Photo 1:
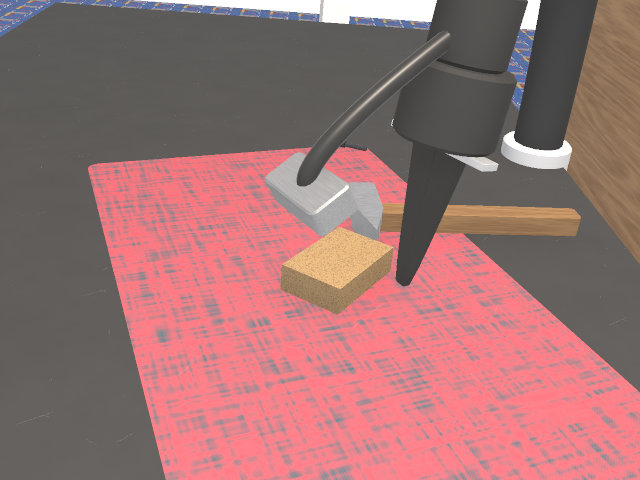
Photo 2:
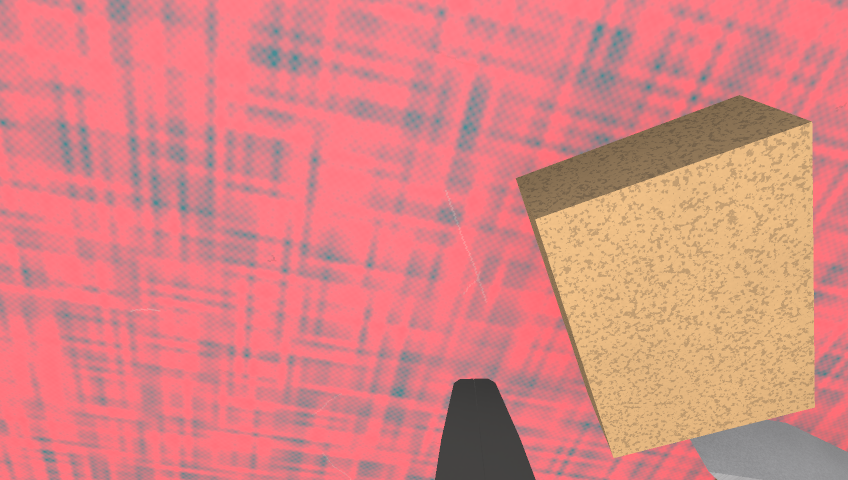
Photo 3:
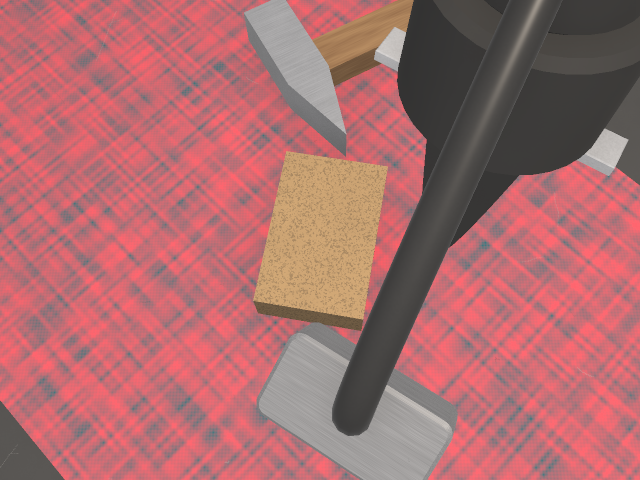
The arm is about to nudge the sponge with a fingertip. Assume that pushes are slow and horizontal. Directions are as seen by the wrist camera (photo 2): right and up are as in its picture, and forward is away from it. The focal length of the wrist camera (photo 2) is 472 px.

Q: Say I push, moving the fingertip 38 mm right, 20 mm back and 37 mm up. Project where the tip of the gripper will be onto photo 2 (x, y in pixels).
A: (627, 264)

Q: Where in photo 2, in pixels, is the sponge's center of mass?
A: (669, 296)

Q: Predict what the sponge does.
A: It slides, and turns clockwise by about 25° (seen from above).
